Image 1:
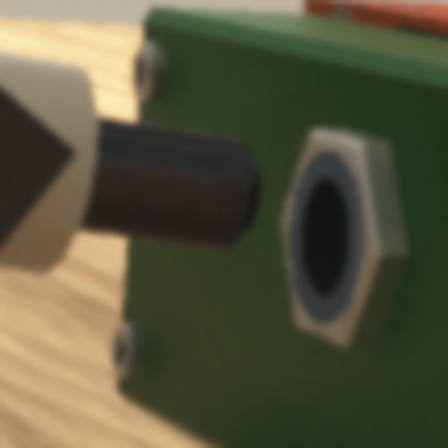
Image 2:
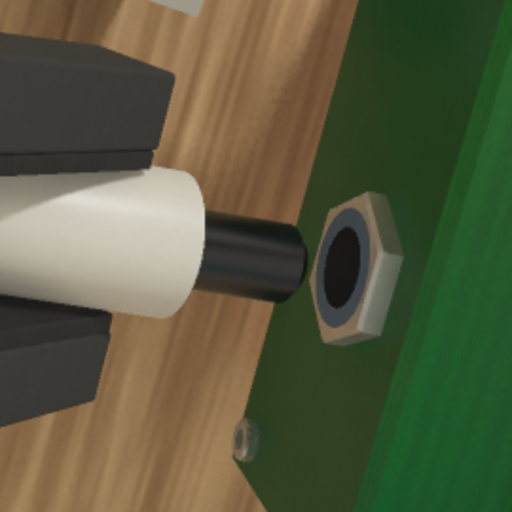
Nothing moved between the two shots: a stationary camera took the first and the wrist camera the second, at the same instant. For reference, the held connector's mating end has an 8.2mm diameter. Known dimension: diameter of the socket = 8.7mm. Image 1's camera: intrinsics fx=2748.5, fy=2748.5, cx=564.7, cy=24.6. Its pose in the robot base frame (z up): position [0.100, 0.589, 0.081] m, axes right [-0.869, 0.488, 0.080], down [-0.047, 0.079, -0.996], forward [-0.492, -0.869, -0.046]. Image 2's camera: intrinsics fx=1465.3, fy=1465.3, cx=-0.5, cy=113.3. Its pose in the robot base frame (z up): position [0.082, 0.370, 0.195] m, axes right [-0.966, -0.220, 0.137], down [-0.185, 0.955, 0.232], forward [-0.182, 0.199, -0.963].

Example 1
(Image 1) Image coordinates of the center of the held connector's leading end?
[244, 198]
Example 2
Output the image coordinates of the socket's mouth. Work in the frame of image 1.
[325, 236]
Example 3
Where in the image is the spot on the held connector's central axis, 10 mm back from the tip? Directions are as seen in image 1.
[112, 177]
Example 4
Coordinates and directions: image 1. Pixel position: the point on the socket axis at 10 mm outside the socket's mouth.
[196, 235]
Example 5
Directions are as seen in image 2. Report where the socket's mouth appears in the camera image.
[342, 267]
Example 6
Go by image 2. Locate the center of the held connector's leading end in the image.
[293, 265]
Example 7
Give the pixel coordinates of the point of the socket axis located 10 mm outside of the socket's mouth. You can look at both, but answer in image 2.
[252, 251]
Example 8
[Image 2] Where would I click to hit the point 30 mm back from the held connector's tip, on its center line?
[20, 219]
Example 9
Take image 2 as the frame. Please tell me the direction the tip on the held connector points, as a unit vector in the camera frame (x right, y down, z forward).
[0.93, 0.18, 0.31]
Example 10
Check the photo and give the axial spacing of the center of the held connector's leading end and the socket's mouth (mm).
7 mm
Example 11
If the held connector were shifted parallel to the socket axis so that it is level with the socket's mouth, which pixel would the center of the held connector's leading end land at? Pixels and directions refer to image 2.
[351, 275]
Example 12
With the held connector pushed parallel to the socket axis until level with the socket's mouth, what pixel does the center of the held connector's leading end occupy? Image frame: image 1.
[327, 199]
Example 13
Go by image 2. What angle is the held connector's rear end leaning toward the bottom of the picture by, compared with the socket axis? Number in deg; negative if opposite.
0
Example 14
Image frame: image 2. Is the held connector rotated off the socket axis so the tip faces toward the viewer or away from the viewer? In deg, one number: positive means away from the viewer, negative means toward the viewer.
7
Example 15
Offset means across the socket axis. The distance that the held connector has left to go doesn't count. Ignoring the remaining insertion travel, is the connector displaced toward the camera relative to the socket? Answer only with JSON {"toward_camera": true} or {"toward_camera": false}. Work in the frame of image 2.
{"toward_camera": true}
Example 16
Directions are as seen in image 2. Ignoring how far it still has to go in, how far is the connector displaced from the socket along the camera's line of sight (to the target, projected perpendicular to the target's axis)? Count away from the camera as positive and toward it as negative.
-3 mm
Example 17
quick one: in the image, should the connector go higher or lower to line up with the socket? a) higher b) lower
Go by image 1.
b
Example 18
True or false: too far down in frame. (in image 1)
False
